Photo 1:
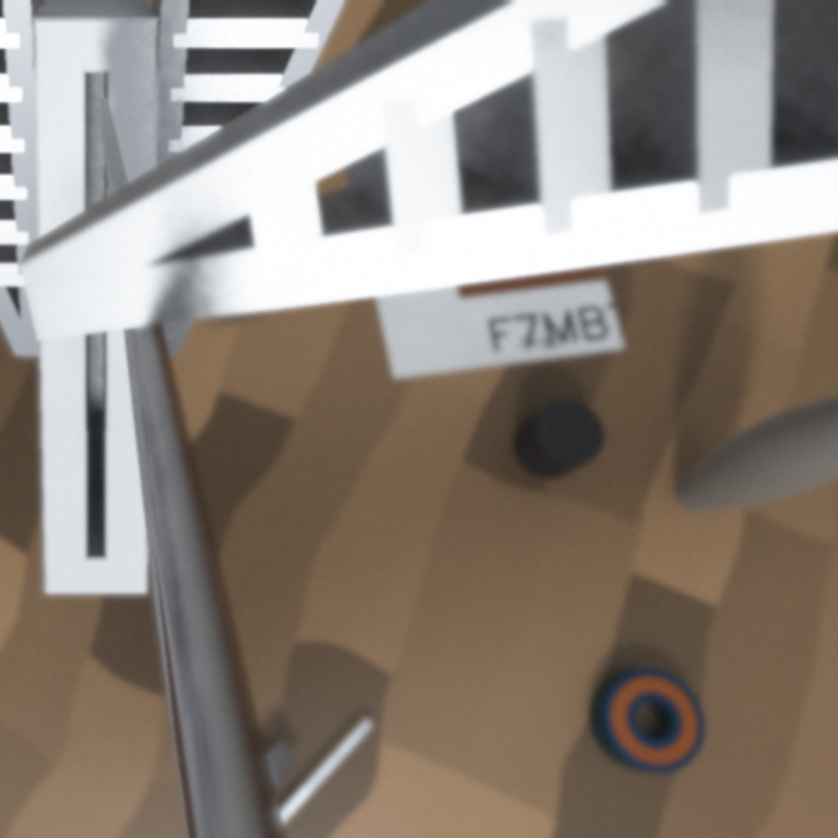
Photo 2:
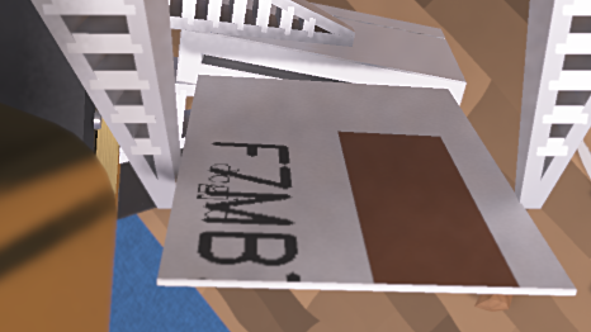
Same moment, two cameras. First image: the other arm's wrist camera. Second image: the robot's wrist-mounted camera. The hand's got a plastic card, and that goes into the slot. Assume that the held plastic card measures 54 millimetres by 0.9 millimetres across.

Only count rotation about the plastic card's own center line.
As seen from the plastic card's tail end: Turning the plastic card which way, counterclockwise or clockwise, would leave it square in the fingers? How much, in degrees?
counterclockwise, 5.0°
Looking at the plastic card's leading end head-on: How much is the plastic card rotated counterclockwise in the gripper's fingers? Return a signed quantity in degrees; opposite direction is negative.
5.0
